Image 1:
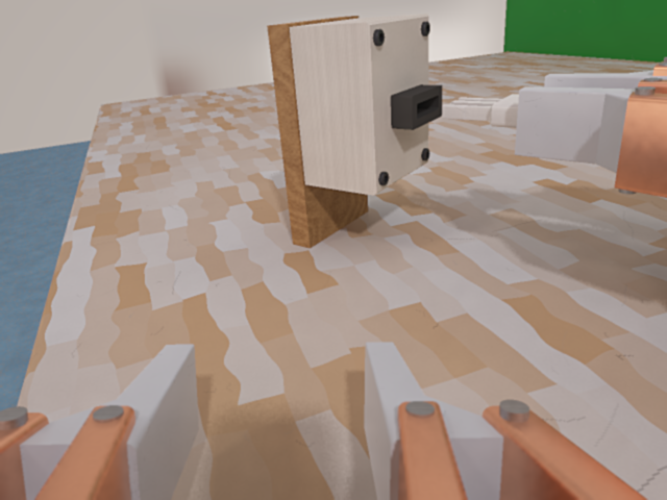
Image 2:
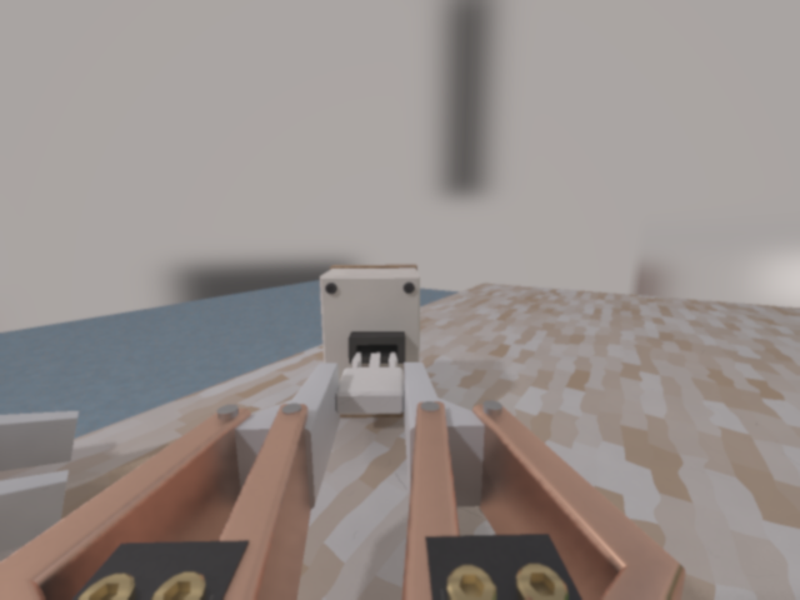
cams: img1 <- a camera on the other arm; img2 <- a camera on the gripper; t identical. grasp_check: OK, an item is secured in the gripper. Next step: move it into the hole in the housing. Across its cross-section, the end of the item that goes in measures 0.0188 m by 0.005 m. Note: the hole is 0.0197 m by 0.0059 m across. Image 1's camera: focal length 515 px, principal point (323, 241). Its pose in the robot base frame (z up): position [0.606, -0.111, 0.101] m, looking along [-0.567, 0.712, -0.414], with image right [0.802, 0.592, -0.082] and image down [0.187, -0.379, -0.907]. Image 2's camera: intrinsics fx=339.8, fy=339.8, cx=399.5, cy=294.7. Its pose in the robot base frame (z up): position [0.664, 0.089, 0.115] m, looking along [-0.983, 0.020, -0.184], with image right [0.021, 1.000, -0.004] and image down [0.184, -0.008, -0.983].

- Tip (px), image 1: (451, 107)
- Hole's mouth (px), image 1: (428, 106)
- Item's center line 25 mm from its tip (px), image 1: (516, 110)
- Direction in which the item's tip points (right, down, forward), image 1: [-0.80, -0.19, 0.57]
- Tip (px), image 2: (375, 358)
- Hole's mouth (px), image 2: (376, 350)
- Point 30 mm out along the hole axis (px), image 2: (373, 377)
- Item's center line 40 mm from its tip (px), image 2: (369, 403)
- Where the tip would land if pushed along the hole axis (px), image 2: (376, 350)
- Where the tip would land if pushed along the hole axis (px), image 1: (428, 106)
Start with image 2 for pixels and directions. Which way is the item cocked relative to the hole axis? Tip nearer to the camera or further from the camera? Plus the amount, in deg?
0 degrees
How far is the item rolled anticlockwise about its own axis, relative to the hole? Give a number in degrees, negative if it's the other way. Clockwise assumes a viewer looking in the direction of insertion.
0
